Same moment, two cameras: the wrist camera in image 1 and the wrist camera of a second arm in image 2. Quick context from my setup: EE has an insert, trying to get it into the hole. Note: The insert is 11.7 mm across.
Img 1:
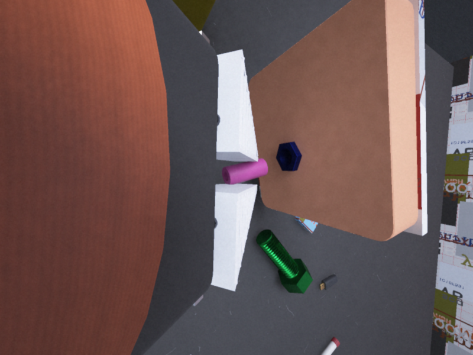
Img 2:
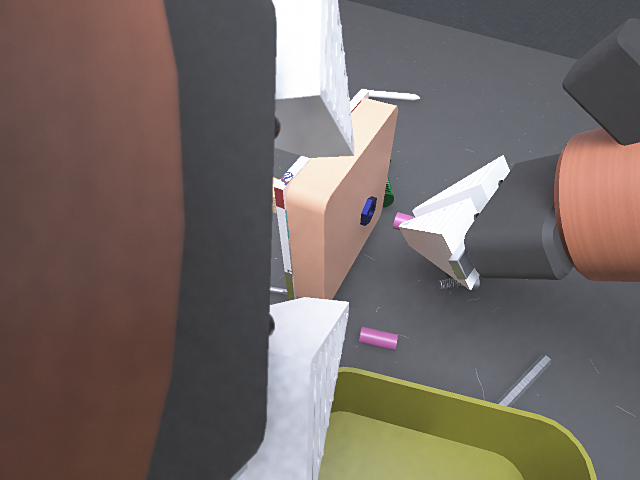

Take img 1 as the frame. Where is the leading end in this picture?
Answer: [262, 166]
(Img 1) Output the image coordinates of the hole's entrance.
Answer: [285, 157]
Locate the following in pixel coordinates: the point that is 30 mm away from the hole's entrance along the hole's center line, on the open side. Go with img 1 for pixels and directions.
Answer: [247, 163]
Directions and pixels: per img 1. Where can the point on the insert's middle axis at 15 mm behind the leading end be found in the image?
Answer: [242, 172]
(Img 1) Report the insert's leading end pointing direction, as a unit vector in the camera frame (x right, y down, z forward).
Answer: [0.86, -0.24, 0.45]
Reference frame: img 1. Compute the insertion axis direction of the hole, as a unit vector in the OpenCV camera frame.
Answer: [0.87, -0.18, 0.46]
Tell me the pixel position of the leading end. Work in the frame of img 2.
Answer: [395, 220]
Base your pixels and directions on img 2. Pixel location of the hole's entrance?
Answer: [371, 212]
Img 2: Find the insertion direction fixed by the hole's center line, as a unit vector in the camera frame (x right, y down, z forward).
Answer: [-0.89, -0.34, 0.31]
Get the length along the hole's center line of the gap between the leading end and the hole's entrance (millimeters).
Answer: 16.7
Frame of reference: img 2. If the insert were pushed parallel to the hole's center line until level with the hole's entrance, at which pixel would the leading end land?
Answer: [373, 212]
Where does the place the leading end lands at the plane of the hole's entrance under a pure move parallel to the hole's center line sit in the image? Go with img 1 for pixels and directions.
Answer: [282, 163]
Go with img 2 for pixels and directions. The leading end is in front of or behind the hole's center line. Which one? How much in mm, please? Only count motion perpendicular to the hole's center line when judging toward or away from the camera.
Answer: 5.8 mm behind
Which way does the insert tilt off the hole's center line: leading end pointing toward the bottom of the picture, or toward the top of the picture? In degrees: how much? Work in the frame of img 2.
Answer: 3° down
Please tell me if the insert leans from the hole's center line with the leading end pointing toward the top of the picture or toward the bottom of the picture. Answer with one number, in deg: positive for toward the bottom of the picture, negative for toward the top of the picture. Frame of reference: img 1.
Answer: -4
